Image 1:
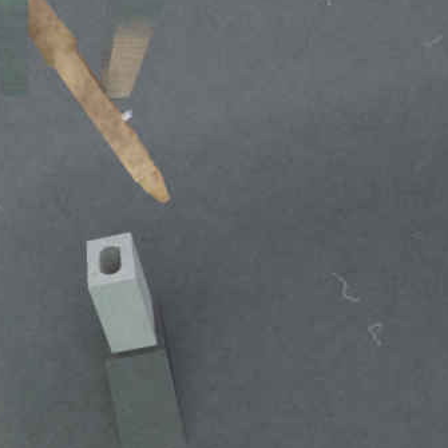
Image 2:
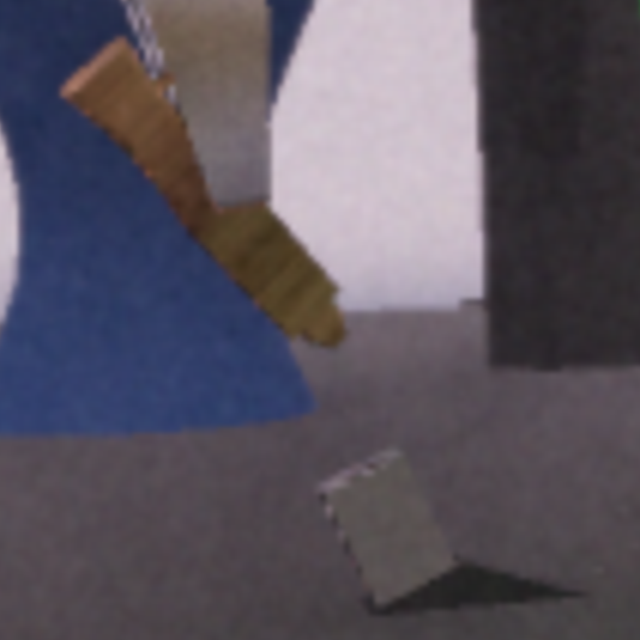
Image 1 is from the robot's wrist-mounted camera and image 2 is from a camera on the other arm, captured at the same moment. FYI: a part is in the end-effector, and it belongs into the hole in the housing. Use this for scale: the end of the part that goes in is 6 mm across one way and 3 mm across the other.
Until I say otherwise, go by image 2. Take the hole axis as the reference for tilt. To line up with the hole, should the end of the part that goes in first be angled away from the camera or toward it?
toward
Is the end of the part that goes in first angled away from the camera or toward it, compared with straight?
away
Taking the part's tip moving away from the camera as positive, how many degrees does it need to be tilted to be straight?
-22°
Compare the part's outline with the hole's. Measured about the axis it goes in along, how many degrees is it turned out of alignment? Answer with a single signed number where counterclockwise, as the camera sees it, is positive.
+10 degrees
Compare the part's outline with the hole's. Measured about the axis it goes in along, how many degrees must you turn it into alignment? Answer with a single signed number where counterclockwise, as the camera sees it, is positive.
-10 degrees
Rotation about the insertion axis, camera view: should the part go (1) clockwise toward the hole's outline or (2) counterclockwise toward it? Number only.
1
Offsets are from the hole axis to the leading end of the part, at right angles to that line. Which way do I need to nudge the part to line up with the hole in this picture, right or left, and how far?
Left, 4.3 mm
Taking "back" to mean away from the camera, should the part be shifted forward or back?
forward
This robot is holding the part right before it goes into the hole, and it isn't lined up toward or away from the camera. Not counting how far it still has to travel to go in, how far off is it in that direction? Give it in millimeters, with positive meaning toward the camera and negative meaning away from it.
-11.1 mm
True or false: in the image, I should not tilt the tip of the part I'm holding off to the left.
False
